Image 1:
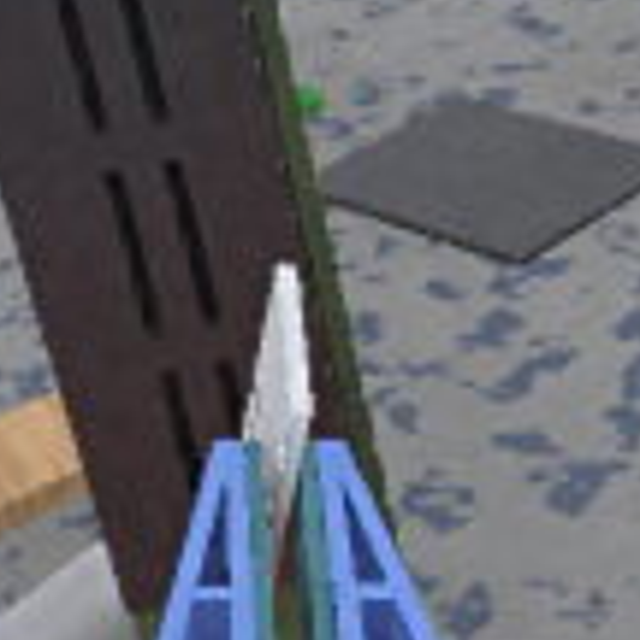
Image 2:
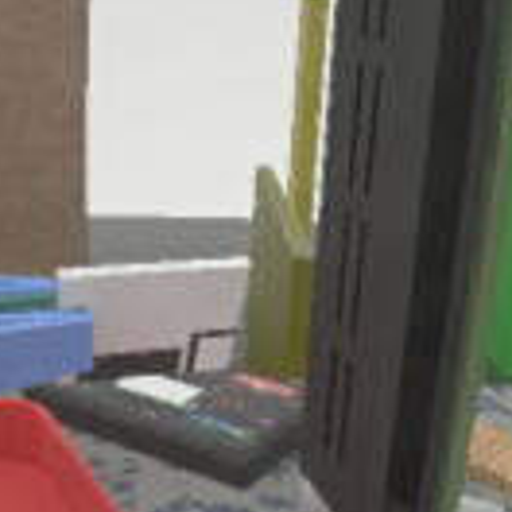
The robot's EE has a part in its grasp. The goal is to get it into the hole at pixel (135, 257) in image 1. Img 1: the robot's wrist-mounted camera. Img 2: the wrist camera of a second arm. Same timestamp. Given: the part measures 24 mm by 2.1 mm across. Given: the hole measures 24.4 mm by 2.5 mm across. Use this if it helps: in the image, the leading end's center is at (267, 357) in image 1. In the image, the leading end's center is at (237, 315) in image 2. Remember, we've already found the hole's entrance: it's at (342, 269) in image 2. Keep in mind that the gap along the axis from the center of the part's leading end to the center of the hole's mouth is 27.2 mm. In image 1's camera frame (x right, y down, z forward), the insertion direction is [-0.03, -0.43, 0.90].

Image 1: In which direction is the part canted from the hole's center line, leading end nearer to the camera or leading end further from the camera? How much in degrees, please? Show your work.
If it were straight, the part would be seen about 30° from end-on
It's seen about 30° from end-on
Its back end leans 30 - 30 = 0°
=> 0°
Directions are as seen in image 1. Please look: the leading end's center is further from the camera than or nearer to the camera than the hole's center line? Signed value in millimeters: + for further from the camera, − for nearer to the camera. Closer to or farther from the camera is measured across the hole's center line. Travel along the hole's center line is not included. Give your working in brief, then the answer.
Image 1: leading end at (267, 357), hole at (135, 257)
Image 2: leading end at (237, 315), hole at (342, 269)
Let g be the gap along the axis, d the offset away from image 1's camera, and s the offset to the right in image 1
s ≈ 16.0 mm
In image 1 it looks 10.2 mm out along the axis: 0.46 g + 0.89 d - 0.06 s = 10.2
In image 2 it looks 18.6 mm out along the axis: 0.91 g + 0.22 d - 0.36 s = 18.6
Solving: g = 27.1 mm, d = -1.5 mm
=> -1.5
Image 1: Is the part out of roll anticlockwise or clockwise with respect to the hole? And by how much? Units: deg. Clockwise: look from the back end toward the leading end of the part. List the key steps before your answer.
Across its leading end, its midline runs from (258, 356) to (276, 358)
Matched to the hole, that would run from (258, 359) to (276, 355)
So it's rolled about 22° clockwise
=> clockwise, 22°
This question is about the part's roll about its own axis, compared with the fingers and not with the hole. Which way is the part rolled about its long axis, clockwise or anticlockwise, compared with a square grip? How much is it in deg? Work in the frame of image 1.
clockwise, 9°
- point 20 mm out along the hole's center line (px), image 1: (128, 334)
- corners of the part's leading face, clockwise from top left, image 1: (277, 263), (296, 266), (258, 447), (240, 445)
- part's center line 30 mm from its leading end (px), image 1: (278, 503)
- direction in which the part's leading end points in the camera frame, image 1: [-0.04, -0.42, 0.91]
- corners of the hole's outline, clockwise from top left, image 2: (345, 209), (350, 212), (340, 328), (335, 324)
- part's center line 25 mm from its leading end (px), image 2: (96, 327)
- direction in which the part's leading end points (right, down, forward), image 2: [0.93, -0.12, 0.35]
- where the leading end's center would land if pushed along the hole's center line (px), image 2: (376, 307)
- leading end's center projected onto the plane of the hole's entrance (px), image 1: (263, 249)
